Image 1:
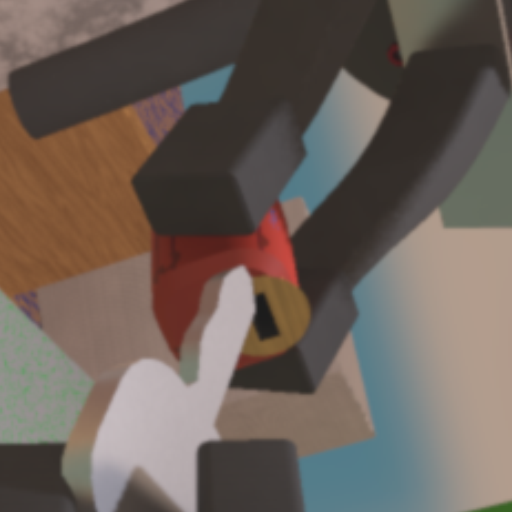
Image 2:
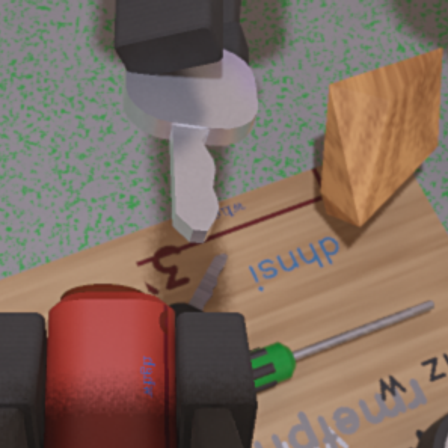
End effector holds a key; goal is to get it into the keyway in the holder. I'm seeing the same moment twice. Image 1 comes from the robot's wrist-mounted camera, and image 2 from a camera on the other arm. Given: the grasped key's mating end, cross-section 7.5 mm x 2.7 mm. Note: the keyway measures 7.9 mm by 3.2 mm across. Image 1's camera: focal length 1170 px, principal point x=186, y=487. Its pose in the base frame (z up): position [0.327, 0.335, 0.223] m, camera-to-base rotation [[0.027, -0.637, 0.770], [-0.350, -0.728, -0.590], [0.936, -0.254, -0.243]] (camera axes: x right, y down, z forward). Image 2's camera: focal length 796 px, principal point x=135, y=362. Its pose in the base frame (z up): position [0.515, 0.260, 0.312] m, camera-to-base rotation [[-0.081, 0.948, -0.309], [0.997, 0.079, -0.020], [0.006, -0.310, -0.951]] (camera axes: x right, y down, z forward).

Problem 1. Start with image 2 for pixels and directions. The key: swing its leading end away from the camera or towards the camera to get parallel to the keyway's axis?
Away
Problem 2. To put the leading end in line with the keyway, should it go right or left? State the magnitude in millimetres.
14.5 mm left
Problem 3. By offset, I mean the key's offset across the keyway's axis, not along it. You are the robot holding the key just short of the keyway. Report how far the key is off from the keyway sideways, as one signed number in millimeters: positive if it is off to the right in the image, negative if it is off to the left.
+14.5 mm
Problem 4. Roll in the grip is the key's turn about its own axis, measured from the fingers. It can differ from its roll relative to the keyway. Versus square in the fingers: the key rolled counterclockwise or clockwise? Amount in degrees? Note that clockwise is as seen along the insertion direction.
30° counterclockwise
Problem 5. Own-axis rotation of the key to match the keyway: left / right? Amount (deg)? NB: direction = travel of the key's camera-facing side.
9° left
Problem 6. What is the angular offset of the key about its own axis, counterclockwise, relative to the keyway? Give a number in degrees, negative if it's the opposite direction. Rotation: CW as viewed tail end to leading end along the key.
9
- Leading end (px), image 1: x=237, y=274
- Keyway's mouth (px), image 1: x=262, y=317
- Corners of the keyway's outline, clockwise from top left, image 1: x=242, y=298, x=264, y=291, x=281, y=335, x=259, y=341
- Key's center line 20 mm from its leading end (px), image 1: x=195, y=383
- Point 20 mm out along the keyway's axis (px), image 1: x=273, y=408
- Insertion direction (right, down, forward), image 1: [-0.03, -0.69, 0.73]
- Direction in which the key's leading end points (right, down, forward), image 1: [0.27, -0.74, 0.62]
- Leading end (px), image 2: x=198, y=236
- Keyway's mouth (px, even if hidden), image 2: x=104, y=300
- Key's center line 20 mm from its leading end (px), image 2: x=193, y=150
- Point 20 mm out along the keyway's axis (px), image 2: x=106, y=183
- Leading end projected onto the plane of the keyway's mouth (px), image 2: x=199, y=298
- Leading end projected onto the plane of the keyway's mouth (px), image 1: x=233, y=231
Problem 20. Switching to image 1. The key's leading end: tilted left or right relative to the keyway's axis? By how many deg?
18° right
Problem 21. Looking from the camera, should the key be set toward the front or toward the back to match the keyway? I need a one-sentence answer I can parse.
It should be set toward the back.
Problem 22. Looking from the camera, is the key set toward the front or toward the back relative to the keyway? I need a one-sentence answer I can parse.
It is set toward the front.
